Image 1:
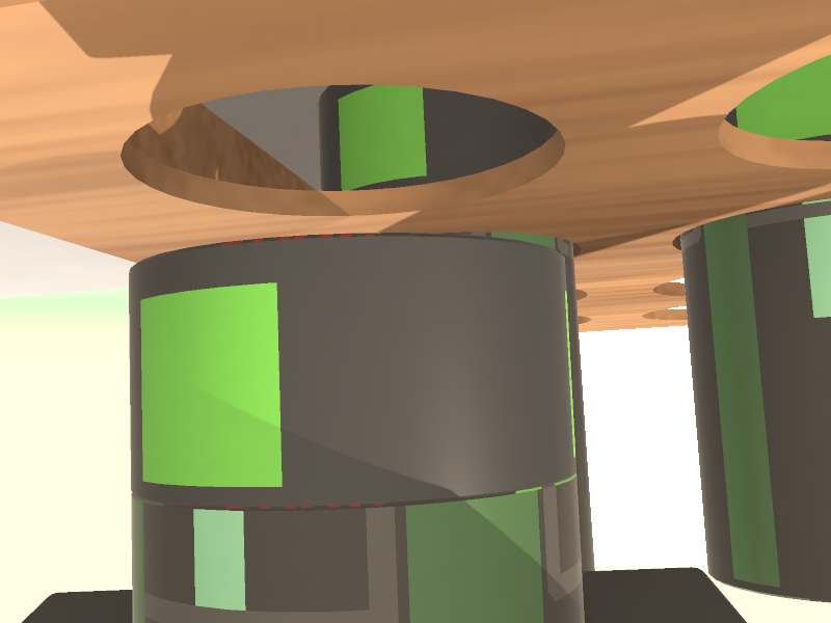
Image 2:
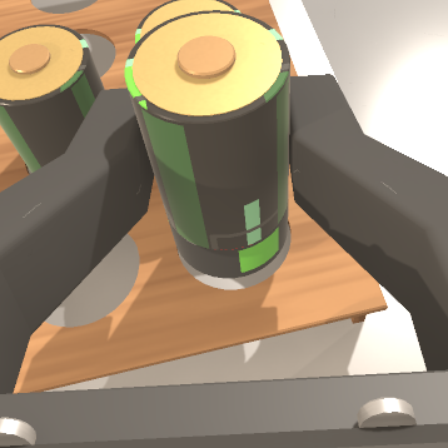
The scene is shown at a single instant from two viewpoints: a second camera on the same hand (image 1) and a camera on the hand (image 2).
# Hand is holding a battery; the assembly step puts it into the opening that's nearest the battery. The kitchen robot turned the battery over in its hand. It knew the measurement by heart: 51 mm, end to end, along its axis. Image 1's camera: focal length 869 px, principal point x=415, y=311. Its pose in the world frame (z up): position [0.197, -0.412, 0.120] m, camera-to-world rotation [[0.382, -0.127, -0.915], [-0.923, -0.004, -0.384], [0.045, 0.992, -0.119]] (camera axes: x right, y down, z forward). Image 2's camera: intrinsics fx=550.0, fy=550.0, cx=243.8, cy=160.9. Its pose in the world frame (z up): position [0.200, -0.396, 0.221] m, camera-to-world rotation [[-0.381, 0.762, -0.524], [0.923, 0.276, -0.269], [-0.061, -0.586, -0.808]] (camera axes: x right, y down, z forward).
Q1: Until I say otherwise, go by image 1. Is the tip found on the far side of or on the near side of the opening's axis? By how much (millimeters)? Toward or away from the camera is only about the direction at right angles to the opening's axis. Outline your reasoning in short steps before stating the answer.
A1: Image 1: tip at x=351, y=266, opening at x=347, y=166
Image 2: tip at x=230, y=226, opening at x=233, y=235
Let g be the gap along the axis, d the offset away from image 1's camera, and s the offset to the right in image 1
s ≈ 0.0 mm
In image 1 it looks 6.1 mm out along the axis: 0.96 g + 0.28 d = 6.1
In image 2 it looks 2.0 mm out along the axis: 0.48 g + 0.86 d + 0.19 s = 2.0
Solving: g = 6.8 mm, d = -1.5 mm
Final answer: Near side, 1.5 mm

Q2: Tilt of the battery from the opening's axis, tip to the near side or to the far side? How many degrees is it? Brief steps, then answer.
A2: If it were straight, the battery would be seen about 80° from end-on
It's seen about 82° from end-on
Its back end leans 82 - 80 = 2° to the far side, so its tip points to the near side
Final answer: Near side, 2 deg

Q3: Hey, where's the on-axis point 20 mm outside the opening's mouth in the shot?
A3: x=359, y=483

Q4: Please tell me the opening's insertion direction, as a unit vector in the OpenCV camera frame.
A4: [-0.05, -0.99, 0.12]

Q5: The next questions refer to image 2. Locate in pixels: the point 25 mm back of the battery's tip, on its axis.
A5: x=221, y=158

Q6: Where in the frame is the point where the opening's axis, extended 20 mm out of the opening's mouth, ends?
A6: x=226, y=189

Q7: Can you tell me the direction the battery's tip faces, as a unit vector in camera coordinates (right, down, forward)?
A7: [0.05, 0.61, 0.79]

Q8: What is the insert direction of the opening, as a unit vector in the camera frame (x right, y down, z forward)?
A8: [0.06, 0.59, 0.81]

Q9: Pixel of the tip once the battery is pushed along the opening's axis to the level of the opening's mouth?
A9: x=233, y=240

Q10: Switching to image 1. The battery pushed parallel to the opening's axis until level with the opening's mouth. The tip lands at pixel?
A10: x=347, y=159
